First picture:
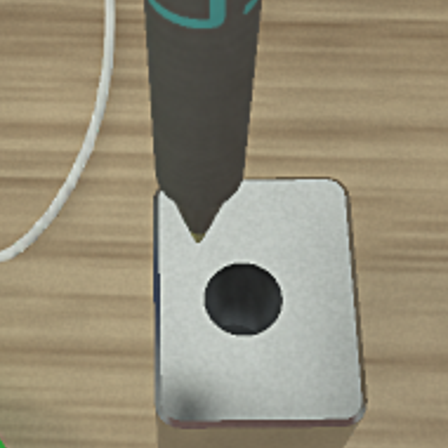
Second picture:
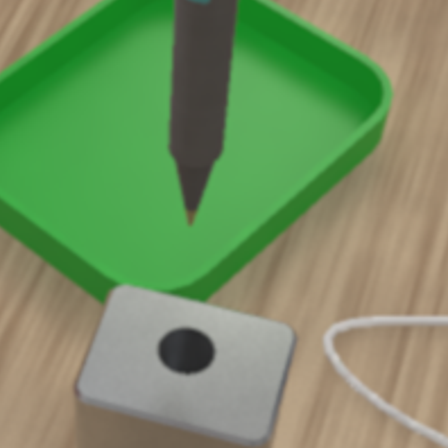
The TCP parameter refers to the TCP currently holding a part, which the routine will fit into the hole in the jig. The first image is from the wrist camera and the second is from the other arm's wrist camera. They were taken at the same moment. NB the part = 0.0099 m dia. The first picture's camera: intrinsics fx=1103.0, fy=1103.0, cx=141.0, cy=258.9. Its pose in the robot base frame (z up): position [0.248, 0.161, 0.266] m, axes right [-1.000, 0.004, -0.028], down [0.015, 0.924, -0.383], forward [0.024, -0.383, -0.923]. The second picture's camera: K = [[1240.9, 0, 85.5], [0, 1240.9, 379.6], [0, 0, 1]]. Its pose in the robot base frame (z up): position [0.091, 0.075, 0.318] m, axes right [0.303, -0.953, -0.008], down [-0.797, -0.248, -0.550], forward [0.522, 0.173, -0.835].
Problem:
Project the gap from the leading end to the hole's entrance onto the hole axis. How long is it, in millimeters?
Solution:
30.7 mm
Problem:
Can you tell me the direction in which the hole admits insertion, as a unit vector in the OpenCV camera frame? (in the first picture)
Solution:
[0.03, 0.38, 0.92]
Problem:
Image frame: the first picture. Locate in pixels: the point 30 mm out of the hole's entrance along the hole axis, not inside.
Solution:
(256, 218)
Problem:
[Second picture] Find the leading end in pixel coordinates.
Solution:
(190, 224)
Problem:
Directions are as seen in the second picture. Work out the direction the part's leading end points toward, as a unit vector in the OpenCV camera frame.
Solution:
[0.02, 0.56, 0.83]
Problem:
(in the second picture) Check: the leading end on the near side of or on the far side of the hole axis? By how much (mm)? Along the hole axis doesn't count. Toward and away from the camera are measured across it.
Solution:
far side, 8.1 mm
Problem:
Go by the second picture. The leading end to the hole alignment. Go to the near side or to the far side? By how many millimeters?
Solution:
near side, 8.1 mm
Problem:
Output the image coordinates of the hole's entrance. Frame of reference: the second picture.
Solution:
(186, 350)
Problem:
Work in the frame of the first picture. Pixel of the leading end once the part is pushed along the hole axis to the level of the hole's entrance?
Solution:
(194, 319)
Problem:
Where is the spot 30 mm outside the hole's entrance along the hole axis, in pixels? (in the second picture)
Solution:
(195, 259)
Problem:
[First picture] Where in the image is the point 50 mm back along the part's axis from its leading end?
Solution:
(202, 17)
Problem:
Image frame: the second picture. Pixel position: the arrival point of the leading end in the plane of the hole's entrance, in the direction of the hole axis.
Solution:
(181, 318)
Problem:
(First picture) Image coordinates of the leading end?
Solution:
(198, 239)
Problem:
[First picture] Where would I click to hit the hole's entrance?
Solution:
(243, 299)
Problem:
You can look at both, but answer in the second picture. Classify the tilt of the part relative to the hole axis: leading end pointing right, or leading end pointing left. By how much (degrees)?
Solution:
right, 1°
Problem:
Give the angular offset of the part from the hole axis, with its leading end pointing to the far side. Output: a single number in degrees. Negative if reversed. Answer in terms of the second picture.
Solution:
-1
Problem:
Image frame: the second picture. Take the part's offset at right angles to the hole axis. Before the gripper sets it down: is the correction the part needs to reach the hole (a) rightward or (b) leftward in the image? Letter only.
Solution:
a
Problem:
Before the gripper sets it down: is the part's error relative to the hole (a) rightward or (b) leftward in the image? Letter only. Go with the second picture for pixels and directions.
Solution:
b
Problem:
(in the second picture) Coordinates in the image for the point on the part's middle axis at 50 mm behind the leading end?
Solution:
(205, 13)
